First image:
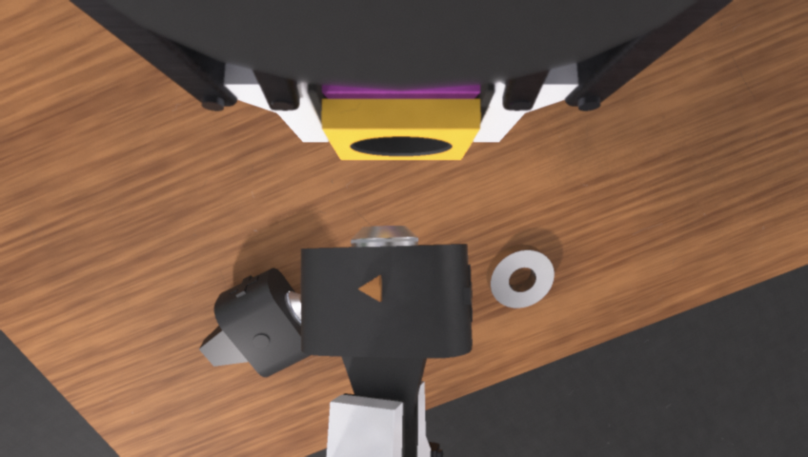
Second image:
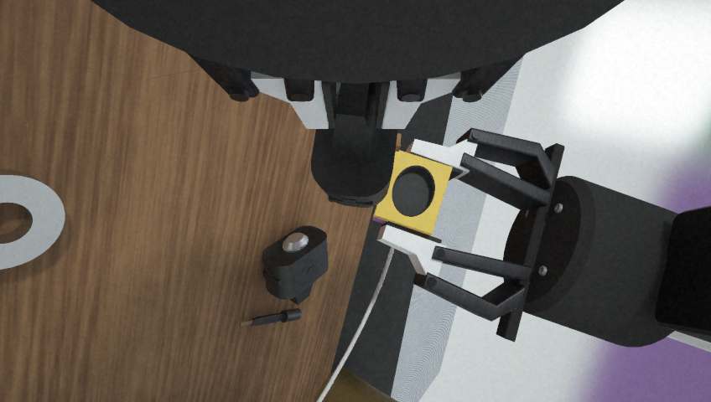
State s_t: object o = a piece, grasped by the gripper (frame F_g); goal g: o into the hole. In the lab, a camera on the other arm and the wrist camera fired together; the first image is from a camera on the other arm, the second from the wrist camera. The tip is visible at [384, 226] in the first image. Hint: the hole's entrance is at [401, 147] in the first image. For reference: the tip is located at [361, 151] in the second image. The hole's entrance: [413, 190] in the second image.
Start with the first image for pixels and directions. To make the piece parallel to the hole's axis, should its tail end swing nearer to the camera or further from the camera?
nearer
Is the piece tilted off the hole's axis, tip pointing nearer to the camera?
yes
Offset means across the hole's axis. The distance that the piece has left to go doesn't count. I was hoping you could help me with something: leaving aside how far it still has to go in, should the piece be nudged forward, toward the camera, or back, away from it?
forward
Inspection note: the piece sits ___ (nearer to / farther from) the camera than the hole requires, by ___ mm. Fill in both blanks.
Farther from, 30 mm
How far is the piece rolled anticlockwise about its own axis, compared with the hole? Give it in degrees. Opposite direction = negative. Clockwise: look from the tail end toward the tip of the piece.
+11
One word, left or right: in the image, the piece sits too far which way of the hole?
left
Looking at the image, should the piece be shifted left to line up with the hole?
No
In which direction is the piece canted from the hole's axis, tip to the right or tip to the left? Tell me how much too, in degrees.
2° left
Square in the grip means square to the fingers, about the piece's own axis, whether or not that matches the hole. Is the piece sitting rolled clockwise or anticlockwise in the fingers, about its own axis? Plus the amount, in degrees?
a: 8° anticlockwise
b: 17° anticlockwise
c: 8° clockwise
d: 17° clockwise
c
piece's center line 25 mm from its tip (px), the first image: [386, 301]
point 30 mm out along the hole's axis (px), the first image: [401, 259]
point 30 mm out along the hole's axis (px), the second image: [422, 177]
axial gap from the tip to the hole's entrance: 19 mm
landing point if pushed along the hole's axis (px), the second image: [361, 162]
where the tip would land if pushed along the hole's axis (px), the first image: [384, 169]
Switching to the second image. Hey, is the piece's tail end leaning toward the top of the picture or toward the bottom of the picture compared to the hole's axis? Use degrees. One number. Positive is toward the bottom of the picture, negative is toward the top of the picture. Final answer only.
+1
